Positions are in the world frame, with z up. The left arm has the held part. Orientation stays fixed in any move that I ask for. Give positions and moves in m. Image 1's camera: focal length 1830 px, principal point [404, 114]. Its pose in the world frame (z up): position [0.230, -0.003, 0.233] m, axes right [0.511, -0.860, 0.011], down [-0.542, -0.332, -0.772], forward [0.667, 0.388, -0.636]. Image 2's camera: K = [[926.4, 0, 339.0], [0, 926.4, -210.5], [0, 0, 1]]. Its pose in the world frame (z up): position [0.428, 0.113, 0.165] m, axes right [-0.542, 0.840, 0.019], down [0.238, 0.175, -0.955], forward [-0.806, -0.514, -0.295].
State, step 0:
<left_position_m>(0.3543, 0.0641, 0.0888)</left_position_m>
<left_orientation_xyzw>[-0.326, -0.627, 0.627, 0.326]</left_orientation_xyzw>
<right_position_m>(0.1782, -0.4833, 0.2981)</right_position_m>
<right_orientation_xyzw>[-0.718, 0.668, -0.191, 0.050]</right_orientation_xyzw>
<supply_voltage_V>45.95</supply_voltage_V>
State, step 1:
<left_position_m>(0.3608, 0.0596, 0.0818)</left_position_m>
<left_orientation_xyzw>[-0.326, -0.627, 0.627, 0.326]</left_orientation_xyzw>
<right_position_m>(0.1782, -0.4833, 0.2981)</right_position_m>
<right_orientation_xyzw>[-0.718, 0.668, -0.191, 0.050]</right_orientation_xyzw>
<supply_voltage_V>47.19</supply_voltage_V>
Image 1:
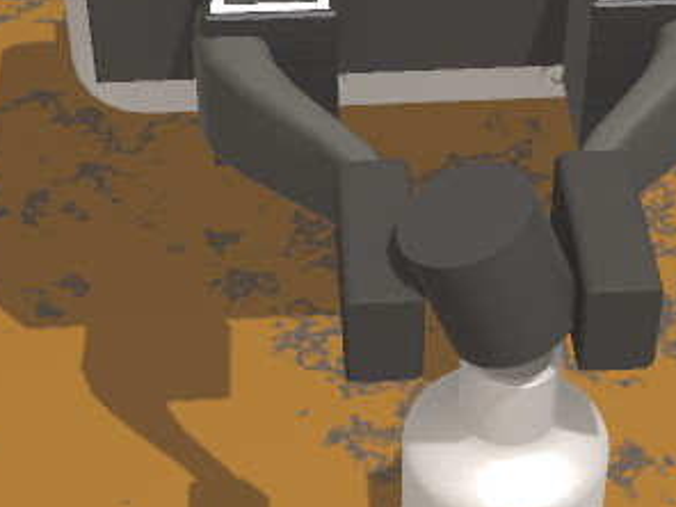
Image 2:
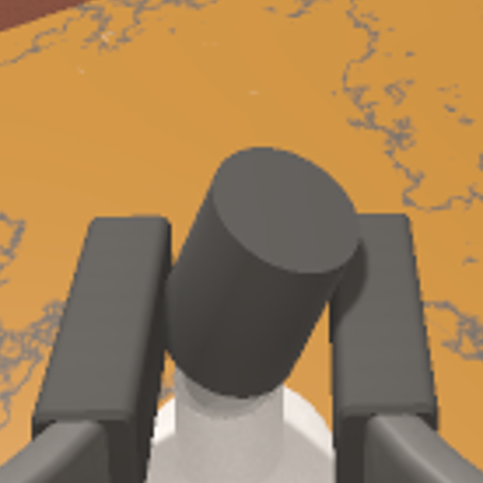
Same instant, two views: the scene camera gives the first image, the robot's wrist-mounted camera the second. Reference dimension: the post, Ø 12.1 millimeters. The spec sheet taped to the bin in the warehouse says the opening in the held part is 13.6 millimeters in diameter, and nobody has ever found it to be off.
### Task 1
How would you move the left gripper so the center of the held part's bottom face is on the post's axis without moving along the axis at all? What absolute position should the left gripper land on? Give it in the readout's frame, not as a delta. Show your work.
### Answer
Now at (0.3608, 0.0596, 0.0818)
Move by (0.0002, 0.0001, 0.0000)
x: 0.3608 + 0.0002 = 0.3610
y: 0.0596 + 0.0001 = 0.0597
z: 0.0818 + 0.0000 = 0.0818
So: (0.3610, 0.0597, 0.0818)
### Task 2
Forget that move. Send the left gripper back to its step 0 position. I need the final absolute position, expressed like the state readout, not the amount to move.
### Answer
(0.3543, 0.0641, 0.0888)
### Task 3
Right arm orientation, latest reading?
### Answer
[-0.718, 0.668, -0.191, 0.050]
